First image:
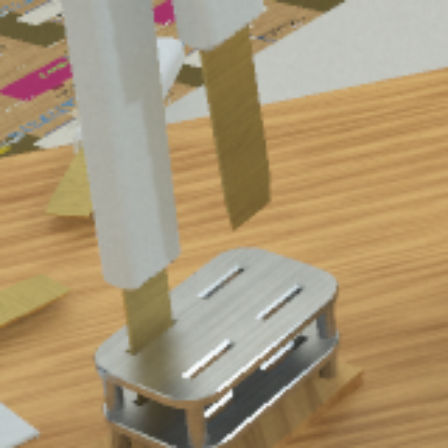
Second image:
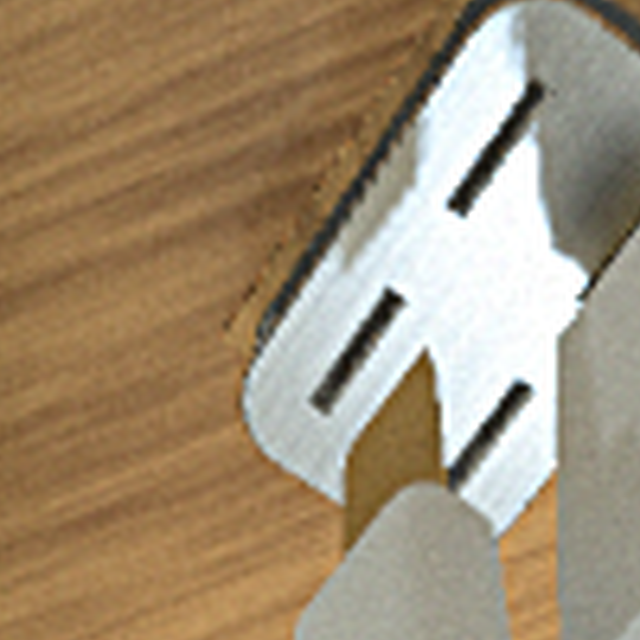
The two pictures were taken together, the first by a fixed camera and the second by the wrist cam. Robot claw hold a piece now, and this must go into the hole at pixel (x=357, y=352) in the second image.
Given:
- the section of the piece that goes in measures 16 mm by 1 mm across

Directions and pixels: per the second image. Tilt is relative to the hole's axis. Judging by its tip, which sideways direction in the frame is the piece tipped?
Left
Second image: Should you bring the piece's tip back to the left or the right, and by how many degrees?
The right, 3.3°
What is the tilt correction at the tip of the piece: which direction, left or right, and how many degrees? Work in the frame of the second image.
Right, 3.3°
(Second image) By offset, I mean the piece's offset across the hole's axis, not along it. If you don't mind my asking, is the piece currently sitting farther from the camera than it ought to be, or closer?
closer
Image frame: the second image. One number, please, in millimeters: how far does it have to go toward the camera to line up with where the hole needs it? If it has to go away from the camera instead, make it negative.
-6.9 mm
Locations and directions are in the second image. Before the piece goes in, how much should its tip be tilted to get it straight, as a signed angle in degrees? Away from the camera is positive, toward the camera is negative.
-2.9°
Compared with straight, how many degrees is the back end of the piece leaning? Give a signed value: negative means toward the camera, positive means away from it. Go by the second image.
-2.9°
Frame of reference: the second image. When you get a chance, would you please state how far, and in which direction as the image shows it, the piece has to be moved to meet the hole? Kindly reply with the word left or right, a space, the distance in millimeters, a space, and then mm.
left 4.3 mm
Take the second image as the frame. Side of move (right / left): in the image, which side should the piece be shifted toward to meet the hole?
Left
